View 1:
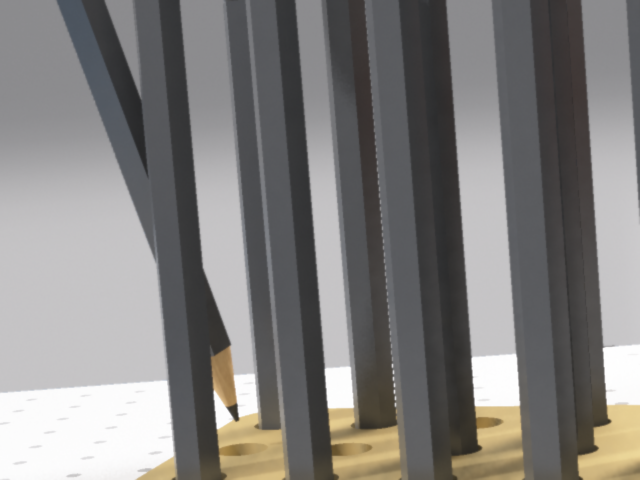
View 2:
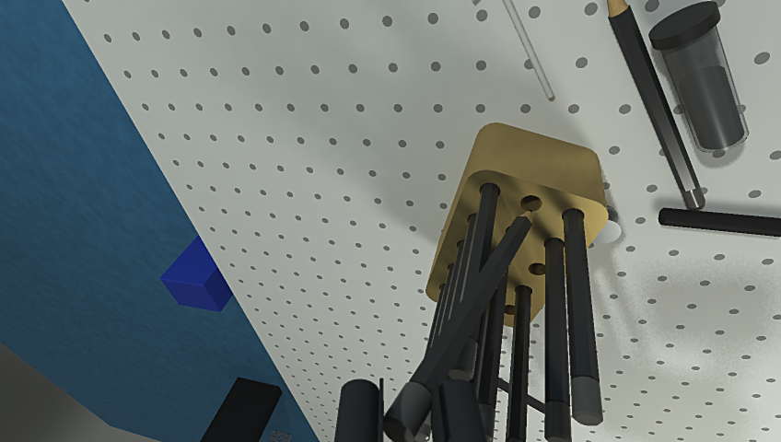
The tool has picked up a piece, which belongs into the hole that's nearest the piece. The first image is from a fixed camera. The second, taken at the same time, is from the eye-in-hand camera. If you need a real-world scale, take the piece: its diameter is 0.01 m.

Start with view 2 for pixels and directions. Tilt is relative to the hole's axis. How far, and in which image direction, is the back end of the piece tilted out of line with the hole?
12° to the left

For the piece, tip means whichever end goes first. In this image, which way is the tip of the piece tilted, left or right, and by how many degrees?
Right, 12 degrees

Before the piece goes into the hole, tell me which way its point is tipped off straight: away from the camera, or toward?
Away
